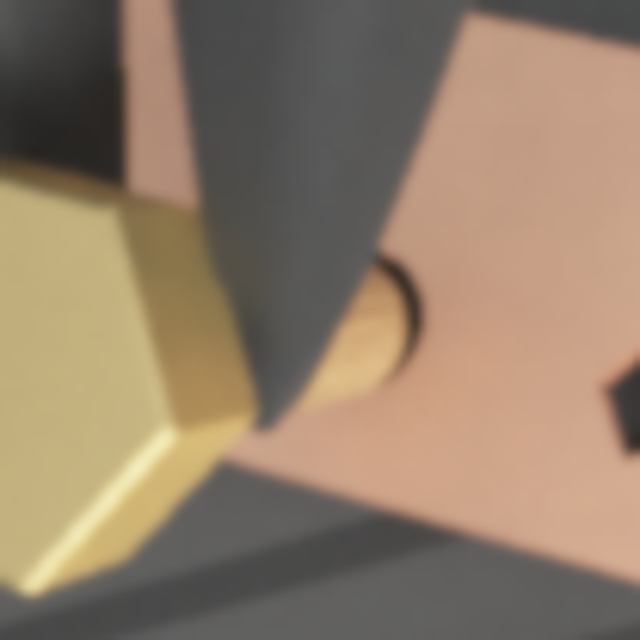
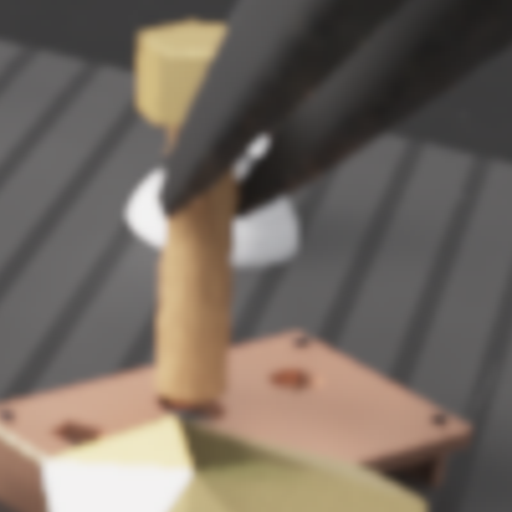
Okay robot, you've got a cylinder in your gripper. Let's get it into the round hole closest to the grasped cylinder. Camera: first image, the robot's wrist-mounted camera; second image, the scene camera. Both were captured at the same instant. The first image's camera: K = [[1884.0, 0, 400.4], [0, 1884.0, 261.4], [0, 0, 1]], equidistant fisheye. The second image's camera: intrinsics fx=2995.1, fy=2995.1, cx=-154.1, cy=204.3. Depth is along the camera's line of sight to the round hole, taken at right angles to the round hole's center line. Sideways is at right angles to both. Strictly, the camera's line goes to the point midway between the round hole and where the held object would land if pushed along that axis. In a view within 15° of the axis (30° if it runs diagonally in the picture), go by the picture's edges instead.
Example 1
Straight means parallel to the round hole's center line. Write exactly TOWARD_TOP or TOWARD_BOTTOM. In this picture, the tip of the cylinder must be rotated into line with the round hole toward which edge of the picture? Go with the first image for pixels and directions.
TOWARD_BOTTOM
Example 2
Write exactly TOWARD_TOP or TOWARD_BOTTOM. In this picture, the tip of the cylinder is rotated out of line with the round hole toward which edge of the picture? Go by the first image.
TOWARD_TOP
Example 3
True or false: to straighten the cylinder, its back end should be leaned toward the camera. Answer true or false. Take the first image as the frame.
false
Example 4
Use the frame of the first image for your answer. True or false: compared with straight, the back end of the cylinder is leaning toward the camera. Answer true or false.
true
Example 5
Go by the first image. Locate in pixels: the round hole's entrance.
(353, 317)
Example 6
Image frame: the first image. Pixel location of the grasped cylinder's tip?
(333, 325)
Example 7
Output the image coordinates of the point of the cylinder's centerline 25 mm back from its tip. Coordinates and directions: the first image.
(252, 336)
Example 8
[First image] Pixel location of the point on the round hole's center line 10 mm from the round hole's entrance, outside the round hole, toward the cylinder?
(324, 305)
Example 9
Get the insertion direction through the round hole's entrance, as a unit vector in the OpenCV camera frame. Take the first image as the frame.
[0.27, 0.15, 0.95]
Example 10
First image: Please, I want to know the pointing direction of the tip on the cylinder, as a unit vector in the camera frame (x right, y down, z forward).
[0.27, -0.01, 0.96]
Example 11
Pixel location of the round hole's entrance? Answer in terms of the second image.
(191, 406)
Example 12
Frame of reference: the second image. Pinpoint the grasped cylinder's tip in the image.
(191, 388)
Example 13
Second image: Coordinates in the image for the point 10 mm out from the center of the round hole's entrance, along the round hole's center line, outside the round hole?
(199, 366)
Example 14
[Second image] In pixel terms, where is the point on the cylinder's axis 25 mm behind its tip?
(197, 282)
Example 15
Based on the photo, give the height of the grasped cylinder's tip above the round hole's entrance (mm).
3.6
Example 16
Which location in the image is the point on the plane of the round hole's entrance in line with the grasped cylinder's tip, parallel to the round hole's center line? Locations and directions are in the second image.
(188, 403)
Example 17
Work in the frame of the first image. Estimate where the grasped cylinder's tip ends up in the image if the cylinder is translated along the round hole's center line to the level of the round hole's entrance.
(344, 329)
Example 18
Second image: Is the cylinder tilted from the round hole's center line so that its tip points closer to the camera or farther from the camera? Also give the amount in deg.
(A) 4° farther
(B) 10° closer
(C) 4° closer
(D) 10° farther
C
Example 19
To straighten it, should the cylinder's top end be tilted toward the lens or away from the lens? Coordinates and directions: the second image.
Toward the lens, 4 degrees.
